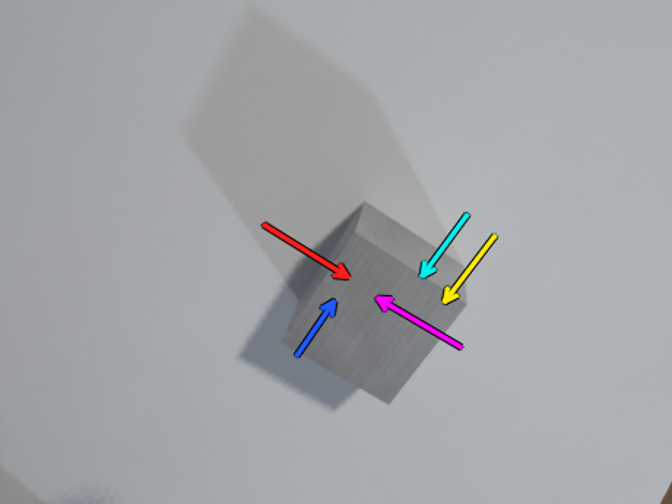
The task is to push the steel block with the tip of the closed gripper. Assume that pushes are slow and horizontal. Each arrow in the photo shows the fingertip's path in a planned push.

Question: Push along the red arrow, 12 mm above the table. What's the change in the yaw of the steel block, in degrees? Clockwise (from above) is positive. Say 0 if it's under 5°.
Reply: 0
